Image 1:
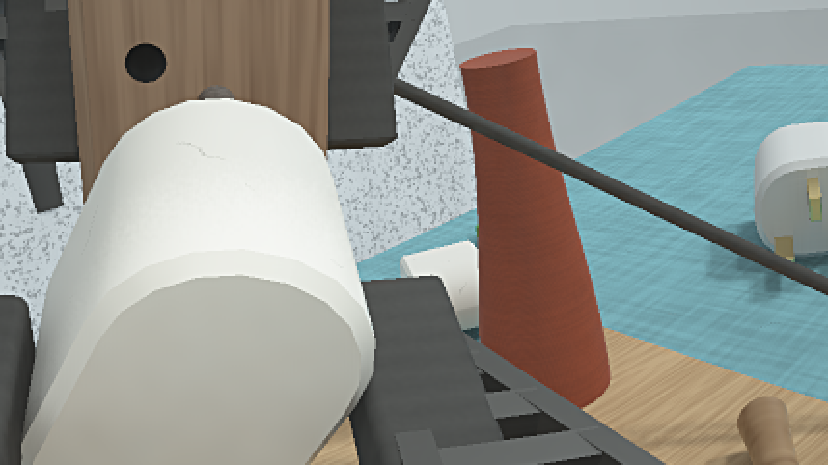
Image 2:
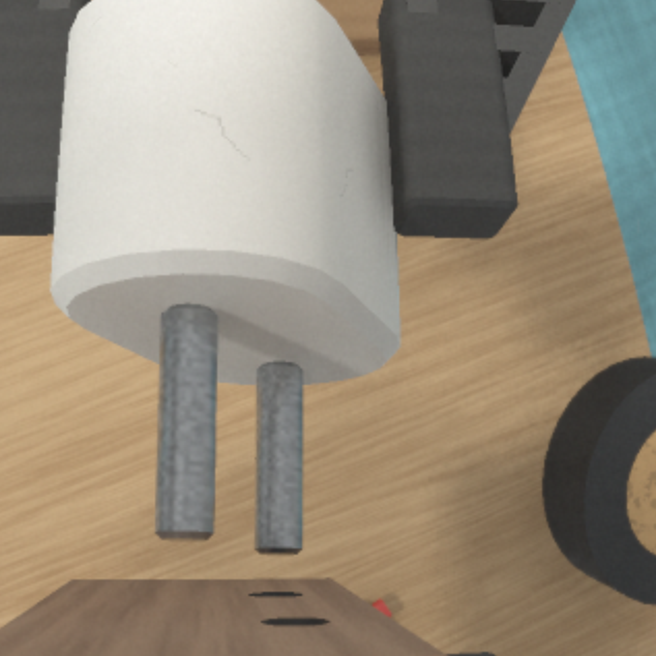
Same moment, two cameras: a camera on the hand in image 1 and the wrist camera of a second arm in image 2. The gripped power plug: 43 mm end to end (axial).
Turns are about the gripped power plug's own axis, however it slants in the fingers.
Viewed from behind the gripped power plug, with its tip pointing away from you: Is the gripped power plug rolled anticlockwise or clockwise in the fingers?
Clockwise
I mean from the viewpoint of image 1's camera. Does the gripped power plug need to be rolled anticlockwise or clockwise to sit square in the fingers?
Anticlockwise
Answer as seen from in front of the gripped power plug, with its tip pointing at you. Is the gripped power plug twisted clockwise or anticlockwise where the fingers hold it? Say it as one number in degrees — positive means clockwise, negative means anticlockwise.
-25
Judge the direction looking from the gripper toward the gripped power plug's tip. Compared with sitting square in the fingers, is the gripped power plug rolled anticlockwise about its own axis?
No
